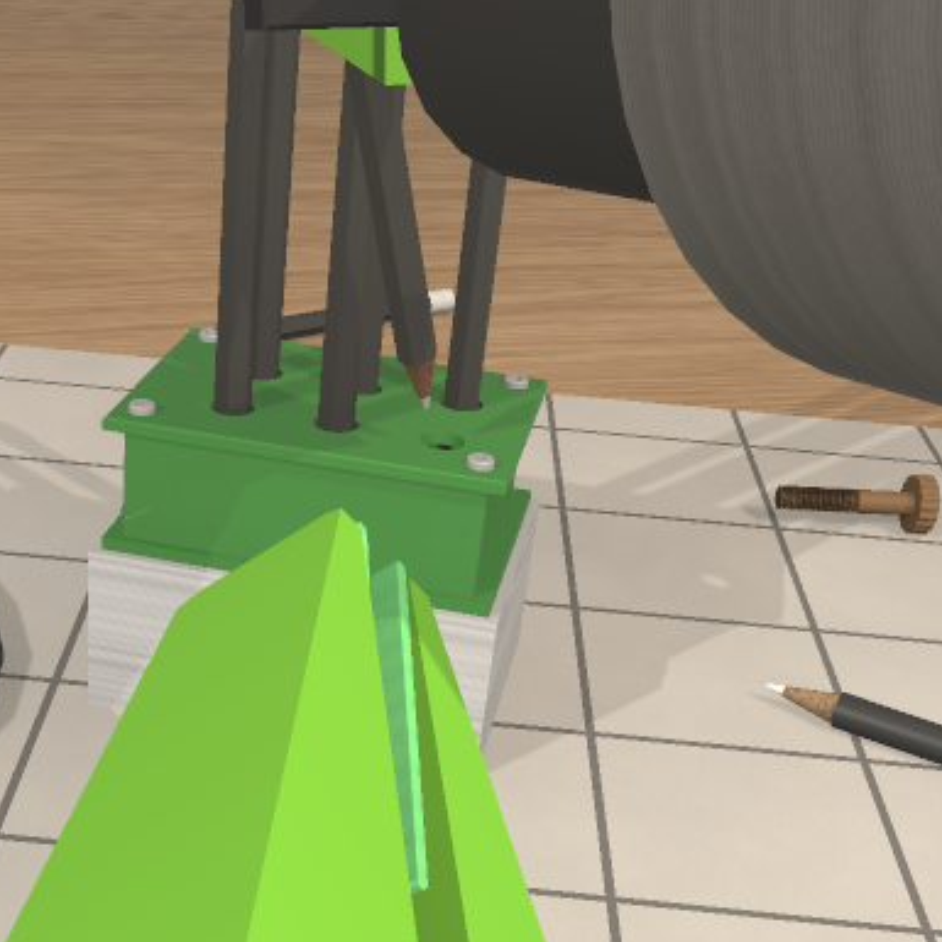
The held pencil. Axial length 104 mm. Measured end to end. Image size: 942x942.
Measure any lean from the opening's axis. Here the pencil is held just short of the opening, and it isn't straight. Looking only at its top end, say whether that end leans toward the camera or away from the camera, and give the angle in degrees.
Toward the camera, 9°

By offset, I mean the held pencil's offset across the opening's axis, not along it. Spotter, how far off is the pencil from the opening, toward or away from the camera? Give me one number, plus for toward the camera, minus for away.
+5 mm

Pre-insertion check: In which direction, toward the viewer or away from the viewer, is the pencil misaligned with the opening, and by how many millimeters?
Toward the viewer, 5 mm

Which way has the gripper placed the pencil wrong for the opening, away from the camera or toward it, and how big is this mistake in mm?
Toward the camera, 5 mm.

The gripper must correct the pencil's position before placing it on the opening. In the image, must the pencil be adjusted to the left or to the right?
To the right

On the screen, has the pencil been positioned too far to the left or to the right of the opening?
It has been positioned too far to the left.

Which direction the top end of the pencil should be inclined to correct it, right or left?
It should be inclined to the right.

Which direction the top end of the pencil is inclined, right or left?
It is inclined to the left.

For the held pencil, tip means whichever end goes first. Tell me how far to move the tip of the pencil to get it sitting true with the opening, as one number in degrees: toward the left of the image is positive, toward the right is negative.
14°
